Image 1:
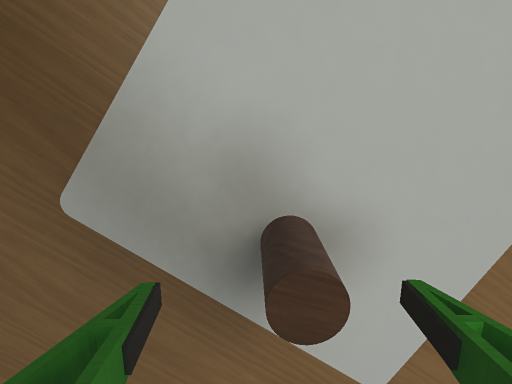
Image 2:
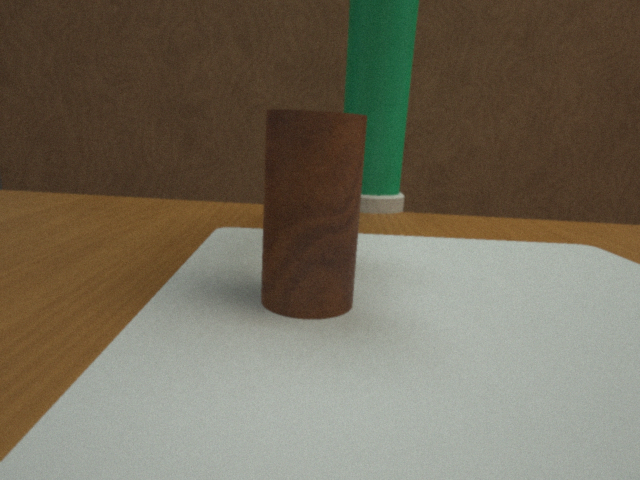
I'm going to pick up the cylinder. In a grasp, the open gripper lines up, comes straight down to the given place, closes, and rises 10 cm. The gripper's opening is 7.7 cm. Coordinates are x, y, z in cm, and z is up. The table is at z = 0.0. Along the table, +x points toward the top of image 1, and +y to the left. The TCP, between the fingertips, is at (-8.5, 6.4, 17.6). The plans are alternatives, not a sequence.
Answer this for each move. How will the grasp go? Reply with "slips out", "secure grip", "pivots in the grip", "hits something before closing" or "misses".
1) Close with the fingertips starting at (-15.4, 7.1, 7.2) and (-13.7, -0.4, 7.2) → secure grip
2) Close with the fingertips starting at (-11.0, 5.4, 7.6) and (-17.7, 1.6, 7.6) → secure grip
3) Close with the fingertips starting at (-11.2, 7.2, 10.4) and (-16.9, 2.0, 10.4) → misses
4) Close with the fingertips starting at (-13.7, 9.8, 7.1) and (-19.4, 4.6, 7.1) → misses
